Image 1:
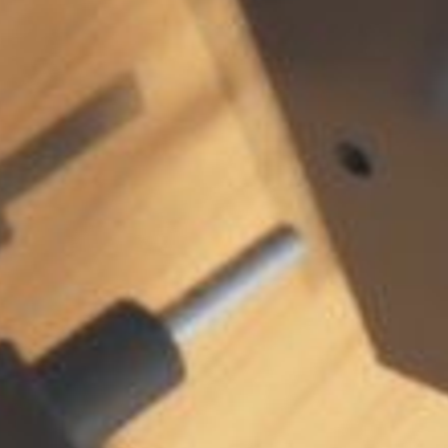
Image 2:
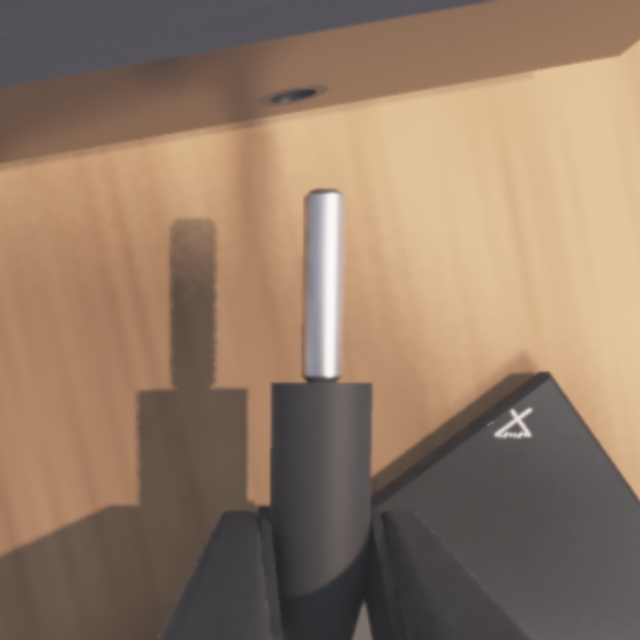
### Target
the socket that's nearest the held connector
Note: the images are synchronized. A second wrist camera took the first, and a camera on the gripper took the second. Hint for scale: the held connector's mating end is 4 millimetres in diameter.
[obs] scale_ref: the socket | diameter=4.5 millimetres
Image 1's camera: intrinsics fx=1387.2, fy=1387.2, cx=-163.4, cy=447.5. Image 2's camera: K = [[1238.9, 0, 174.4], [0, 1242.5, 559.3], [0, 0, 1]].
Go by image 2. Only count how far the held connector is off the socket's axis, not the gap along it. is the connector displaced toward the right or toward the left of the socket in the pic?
toward the right
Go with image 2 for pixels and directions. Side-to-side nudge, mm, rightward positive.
-1.6 mm
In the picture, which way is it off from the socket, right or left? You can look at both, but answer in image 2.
right
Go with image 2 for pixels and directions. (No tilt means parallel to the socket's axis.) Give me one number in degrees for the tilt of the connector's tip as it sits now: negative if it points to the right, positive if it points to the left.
-9°
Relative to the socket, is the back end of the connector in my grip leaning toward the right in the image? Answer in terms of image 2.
No
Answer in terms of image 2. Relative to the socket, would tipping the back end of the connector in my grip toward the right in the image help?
Yes
